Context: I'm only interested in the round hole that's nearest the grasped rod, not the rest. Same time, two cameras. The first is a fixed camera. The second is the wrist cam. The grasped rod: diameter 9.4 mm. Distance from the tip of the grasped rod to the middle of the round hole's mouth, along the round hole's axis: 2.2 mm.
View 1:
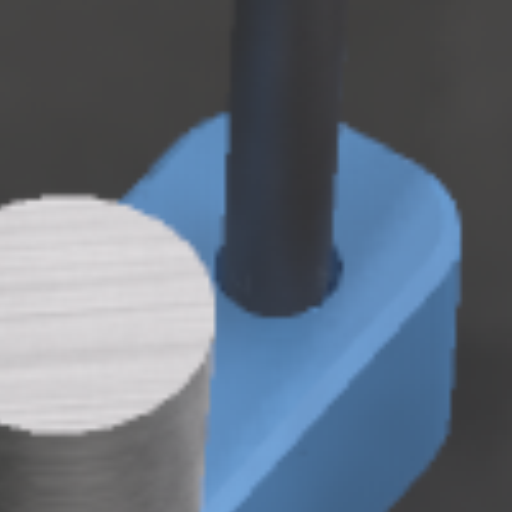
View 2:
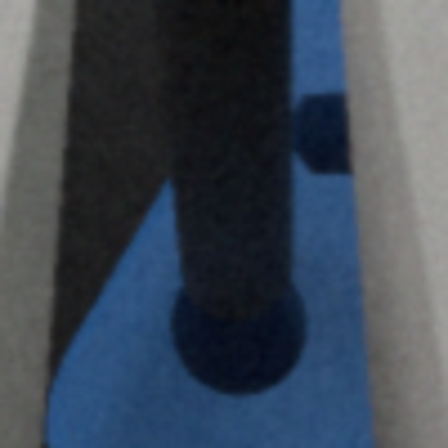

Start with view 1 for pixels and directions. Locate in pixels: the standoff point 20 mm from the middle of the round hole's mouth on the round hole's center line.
(280, 116)

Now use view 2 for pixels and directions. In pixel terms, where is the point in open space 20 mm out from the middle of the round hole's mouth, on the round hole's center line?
(240, 199)

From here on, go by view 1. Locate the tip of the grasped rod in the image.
(275, 281)

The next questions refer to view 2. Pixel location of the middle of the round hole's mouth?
(239, 322)

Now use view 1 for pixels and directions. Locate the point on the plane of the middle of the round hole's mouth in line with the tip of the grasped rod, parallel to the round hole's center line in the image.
(274, 297)

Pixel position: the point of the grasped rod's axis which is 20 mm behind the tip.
(283, 138)

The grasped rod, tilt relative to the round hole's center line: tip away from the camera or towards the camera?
Away

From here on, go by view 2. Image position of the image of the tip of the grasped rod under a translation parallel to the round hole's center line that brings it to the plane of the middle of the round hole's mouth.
(236, 281)

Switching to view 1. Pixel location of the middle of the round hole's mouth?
(278, 267)

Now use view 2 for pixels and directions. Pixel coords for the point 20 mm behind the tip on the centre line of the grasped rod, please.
(229, 129)

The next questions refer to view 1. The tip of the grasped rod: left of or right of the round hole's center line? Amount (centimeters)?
0.02 cm left

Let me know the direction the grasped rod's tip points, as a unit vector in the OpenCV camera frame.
[0.04, 0.53, 0.85]

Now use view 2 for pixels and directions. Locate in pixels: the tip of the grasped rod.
(236, 269)

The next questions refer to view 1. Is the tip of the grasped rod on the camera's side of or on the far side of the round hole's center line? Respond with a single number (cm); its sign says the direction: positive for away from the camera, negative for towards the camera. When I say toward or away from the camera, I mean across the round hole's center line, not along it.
-0.34

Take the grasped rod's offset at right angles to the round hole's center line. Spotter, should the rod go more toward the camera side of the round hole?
No

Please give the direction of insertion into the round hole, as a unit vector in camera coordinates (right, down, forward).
[0.06, 0.57, 0.82]

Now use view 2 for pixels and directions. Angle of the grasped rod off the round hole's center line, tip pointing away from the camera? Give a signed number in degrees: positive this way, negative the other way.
-2.5
